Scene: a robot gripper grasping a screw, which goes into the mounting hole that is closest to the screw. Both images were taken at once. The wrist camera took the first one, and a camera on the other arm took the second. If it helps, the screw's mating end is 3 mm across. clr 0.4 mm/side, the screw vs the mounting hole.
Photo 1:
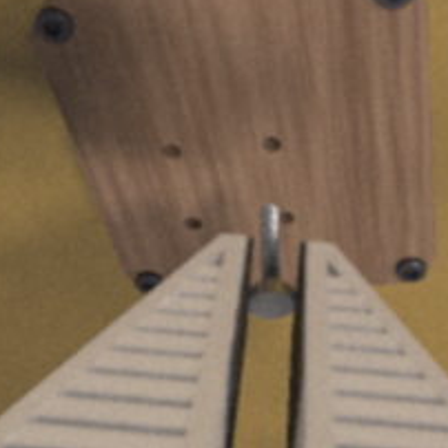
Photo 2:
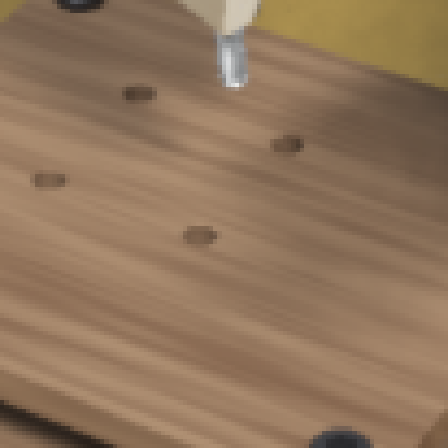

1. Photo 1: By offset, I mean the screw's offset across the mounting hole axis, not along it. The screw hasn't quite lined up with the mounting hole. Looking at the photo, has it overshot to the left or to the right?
It has overshot to the right.

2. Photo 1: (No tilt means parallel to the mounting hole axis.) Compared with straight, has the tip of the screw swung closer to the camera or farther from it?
closer

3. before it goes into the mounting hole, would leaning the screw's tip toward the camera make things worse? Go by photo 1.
yes

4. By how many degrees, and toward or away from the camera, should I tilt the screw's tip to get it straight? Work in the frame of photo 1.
3 degrees, away from the camera.

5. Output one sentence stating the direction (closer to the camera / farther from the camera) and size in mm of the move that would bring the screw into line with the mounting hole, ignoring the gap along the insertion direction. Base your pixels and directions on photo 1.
Move it 5.6 mm farther from the camera.

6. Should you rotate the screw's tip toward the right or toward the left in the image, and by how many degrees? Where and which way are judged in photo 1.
Toward the right, 5°

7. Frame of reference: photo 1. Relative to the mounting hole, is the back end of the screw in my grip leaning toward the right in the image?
Yes

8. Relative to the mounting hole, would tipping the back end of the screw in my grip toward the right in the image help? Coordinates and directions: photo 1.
No
